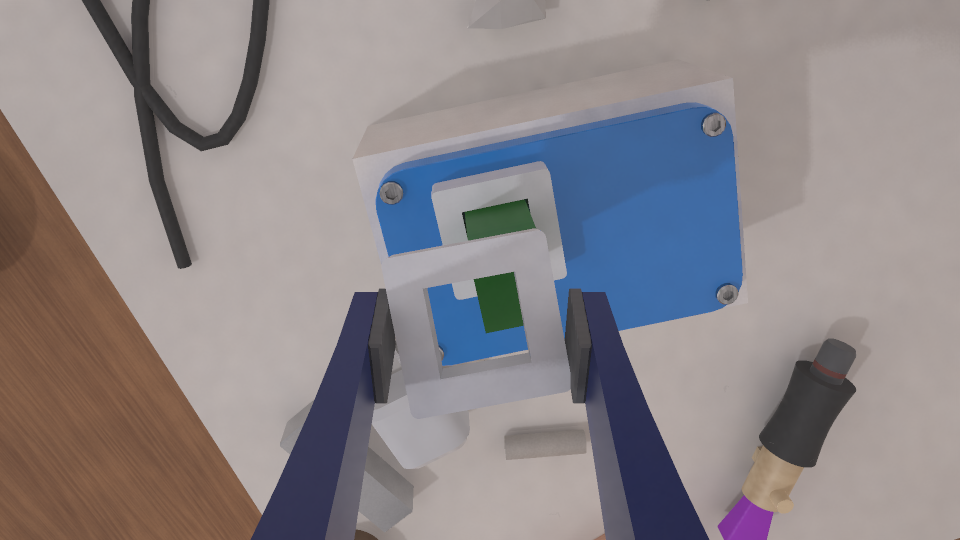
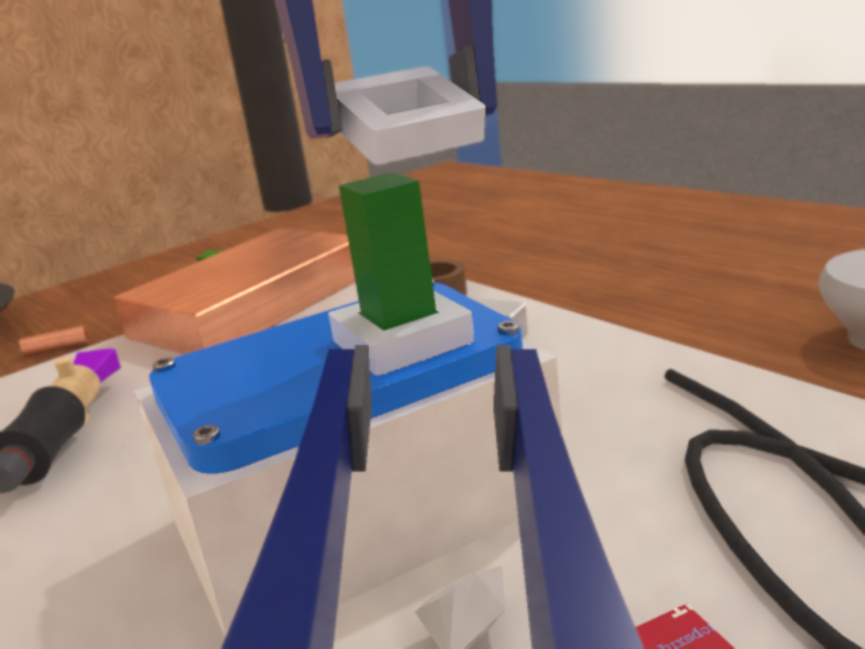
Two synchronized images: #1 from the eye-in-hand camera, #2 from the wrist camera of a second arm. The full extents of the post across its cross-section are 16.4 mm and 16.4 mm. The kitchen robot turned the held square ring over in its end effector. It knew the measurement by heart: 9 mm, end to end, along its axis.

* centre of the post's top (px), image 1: (515,293)
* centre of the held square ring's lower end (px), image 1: (477,318)
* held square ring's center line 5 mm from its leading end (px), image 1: (477,322)
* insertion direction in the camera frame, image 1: [-0.05, -0.37, 0.93]
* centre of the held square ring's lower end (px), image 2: (403,129)
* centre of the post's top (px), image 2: (378,182)
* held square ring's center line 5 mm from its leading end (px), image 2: (403,111)
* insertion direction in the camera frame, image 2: [0.12, 0.91, 0.39]
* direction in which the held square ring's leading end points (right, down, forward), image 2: [-0.02, 0.79, 0.62]
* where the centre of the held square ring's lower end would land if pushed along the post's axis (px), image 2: (410,177)
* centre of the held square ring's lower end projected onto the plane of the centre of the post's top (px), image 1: (474,292)
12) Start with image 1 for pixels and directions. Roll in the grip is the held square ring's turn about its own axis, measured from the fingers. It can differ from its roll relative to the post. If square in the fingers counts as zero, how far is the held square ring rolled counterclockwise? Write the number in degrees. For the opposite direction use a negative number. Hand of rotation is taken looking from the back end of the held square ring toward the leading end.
10.6
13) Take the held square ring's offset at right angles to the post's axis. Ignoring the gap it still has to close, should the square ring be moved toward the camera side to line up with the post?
No
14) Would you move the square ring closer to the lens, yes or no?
No
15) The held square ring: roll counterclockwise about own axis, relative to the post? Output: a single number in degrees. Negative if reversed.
-1.3
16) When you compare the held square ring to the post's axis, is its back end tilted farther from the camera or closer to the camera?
closer
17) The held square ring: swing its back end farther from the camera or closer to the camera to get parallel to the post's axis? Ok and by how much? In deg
farther, 16.7 deg
